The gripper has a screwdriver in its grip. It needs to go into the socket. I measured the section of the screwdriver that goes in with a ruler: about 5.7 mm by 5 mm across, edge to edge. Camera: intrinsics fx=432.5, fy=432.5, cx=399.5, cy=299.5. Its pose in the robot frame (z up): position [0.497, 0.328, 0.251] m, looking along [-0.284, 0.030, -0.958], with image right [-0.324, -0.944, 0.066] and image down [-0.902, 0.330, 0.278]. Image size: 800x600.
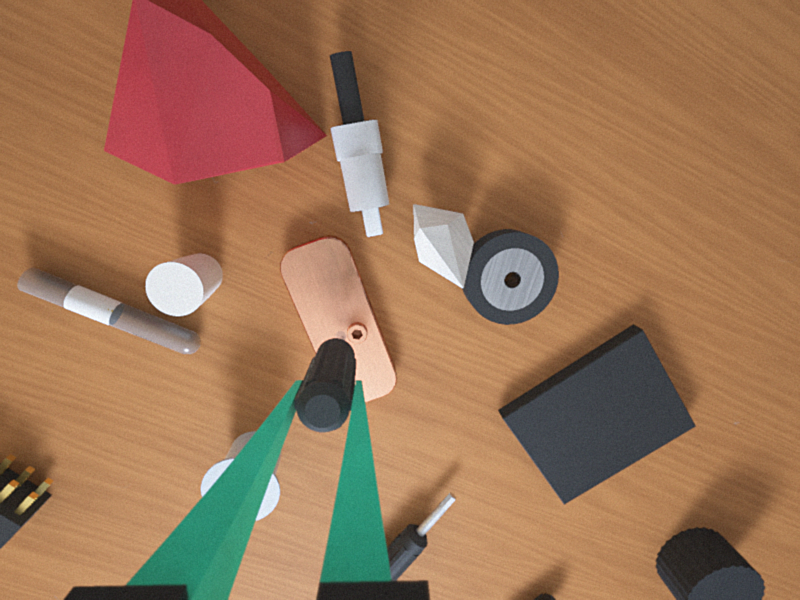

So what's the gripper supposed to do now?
Tilt the screwdriver's rear end 6° away from the viewer, pivoting on its tip. Shift the screwdriver 8.5 mm to the right and 0.6 mm away from the viewer. Then push it straight in.
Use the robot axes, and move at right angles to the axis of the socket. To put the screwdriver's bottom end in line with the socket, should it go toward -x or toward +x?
-x
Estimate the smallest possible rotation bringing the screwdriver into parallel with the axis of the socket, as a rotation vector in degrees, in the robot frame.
[-2, -6, 0]
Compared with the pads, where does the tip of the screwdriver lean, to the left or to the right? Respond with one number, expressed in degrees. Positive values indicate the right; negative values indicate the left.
-2
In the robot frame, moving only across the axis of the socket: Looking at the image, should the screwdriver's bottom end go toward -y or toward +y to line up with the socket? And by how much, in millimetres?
-y, 7.2 mm
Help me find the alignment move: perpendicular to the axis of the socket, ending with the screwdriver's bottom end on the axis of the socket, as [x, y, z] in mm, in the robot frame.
[-4.5, -7.2, 0.0]
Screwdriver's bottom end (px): x=340, y=335
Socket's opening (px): x=357, y=334
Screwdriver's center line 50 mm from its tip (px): x=333, y=366
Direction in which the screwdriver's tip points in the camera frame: [-0.07, -0.17, 0.98]
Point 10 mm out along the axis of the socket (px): x=356, y=341
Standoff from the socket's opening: 6.0 mm
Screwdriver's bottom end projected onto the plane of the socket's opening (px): x=341, y=331
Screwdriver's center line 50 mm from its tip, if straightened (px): x=332, y=378
